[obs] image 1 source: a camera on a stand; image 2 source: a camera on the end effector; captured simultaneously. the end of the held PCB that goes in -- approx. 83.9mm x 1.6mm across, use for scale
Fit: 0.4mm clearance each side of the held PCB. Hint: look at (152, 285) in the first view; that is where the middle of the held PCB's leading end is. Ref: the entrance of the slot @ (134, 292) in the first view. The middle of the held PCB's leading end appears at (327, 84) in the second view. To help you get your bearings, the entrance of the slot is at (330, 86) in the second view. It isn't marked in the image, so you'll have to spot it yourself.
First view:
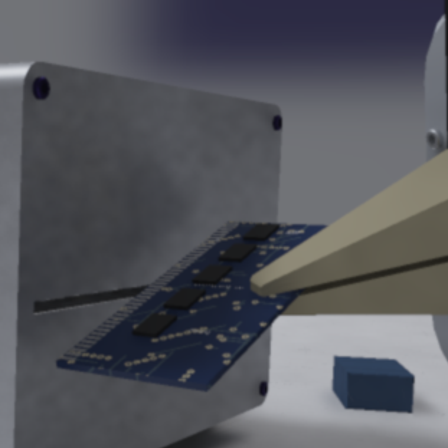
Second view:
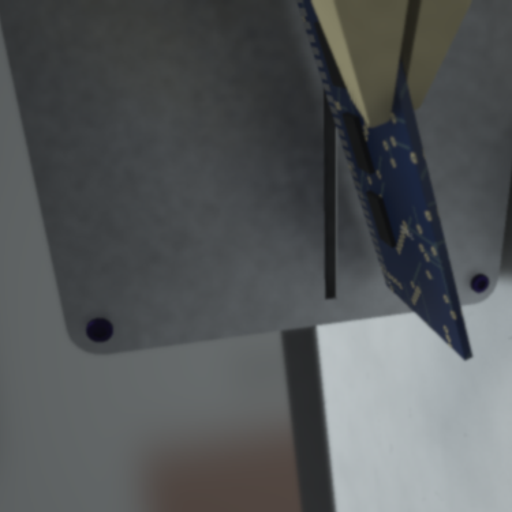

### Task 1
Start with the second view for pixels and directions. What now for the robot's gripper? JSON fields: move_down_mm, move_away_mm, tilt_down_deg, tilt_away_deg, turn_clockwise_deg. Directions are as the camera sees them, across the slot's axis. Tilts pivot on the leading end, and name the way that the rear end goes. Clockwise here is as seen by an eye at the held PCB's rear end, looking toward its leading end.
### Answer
{"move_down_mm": 0.2, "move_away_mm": 2.0, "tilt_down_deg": -1, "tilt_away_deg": 0, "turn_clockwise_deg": 19}
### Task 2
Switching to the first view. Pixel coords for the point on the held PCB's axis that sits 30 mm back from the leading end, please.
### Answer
(271, 296)
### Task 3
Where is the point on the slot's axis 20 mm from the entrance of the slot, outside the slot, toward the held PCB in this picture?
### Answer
(211, 300)
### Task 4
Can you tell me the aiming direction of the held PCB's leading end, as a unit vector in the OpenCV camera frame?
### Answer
[-0.77, -0.07, 0.63]
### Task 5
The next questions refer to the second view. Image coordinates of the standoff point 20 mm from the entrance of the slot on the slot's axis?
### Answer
(369, 94)
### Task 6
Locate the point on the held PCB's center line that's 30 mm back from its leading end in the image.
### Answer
(392, 103)
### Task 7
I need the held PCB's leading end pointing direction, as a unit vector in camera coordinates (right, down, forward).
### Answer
[-0.38, -0.43, 0.82]
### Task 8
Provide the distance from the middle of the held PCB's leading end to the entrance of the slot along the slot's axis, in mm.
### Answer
4.4 mm
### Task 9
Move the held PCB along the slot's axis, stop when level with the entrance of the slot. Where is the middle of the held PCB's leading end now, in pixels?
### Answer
(319, 83)
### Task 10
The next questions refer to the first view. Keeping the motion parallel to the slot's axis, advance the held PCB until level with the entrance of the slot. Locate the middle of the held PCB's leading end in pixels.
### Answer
(136, 284)
